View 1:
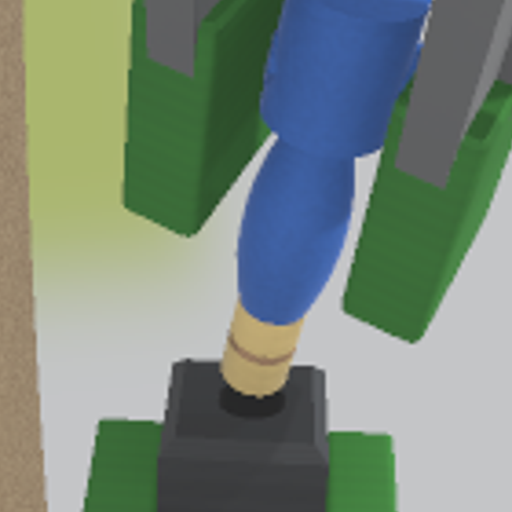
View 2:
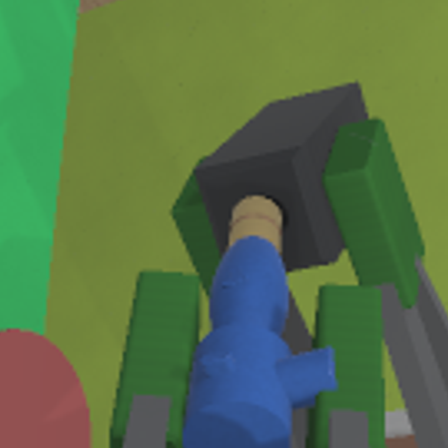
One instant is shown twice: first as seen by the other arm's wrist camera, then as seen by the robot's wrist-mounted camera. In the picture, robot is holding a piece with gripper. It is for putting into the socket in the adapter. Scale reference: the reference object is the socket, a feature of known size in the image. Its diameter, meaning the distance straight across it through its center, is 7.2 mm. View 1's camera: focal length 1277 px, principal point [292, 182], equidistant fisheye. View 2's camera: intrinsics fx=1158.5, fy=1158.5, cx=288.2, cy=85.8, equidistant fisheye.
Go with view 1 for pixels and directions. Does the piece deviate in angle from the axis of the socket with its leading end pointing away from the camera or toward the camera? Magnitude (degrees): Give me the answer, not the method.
Away, 15°
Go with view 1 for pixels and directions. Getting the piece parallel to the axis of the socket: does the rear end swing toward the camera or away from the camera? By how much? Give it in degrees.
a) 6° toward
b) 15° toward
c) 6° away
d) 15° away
d
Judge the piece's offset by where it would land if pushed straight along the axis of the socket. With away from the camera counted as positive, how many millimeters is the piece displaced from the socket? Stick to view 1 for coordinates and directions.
1.2 mm
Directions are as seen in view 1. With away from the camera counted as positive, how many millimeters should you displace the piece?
-1.2 mm
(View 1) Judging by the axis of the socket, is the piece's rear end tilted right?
Yes
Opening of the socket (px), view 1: [251, 399]
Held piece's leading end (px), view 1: [253, 372]
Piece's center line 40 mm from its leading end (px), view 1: [345, 44]
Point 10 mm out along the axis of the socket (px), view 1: [256, 314]
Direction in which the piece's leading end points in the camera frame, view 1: [-0.21, 0.77, 0.61]
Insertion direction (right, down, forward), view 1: [-0.06, 0.92, 0.39]
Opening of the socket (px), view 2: [264, 218]
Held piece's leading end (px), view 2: [256, 216]
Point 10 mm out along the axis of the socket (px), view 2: [244, 243]
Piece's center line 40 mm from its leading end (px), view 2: [239, 405]
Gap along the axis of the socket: 0.0025 m
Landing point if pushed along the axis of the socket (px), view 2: [261, 210]
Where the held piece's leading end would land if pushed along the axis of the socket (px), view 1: [252, 393]
